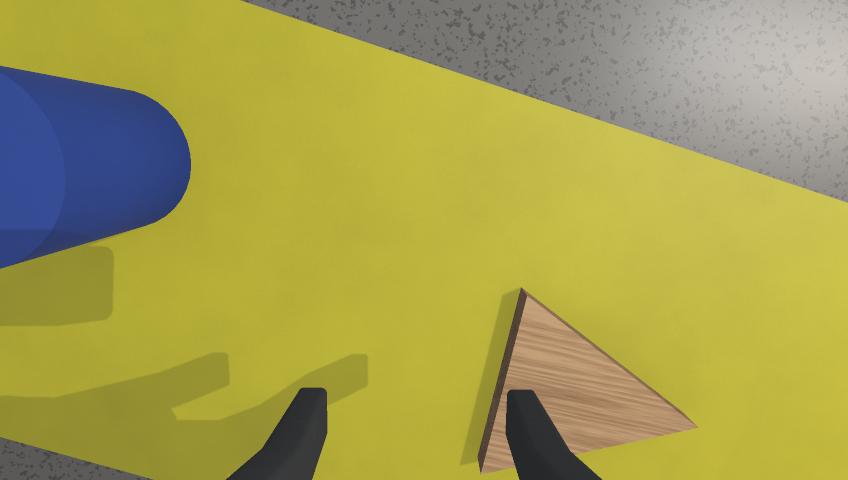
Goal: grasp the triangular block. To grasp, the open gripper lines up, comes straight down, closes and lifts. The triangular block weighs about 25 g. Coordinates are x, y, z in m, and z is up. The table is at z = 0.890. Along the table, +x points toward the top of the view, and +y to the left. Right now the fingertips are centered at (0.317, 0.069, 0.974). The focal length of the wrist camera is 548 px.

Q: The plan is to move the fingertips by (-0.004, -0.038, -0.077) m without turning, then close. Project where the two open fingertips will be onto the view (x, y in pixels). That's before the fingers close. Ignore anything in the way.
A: (454, 329) and (571, 330)

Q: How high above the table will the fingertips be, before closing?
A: 0.007 m

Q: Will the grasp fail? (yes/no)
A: yes

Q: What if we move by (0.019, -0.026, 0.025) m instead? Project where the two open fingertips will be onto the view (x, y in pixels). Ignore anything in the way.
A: (429, 386) and (650, 388)

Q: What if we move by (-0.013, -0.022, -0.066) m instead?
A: (414, 360) and (536, 361)

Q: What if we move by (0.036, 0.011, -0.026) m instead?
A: (300, 257) and (458, 258)

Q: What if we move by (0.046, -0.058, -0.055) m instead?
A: (516, 211) and (650, 212)

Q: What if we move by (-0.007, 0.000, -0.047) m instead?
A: (350, 365) and (484, 366)

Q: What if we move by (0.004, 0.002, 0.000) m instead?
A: (317, 397) and (497, 398)
